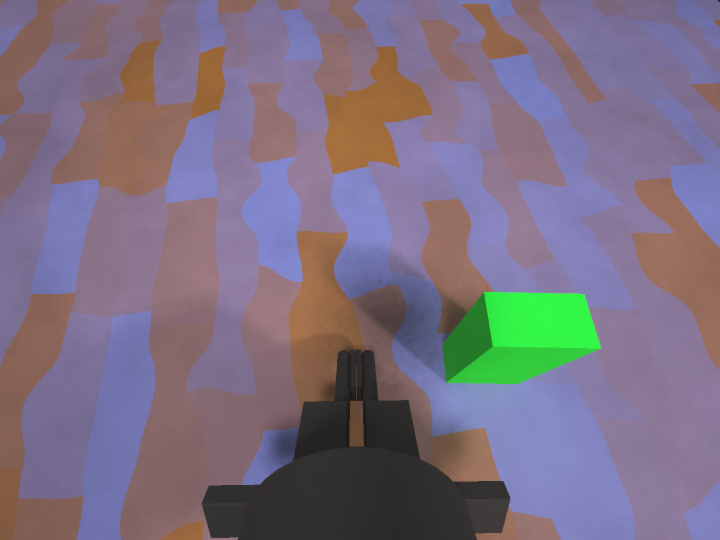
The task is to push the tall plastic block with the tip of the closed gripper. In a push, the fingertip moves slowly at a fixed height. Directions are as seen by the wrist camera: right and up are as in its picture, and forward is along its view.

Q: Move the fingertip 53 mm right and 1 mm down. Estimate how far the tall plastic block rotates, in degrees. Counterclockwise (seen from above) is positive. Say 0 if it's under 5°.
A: 0

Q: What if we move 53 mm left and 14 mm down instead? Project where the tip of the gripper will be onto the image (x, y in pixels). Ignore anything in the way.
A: (246, 384)
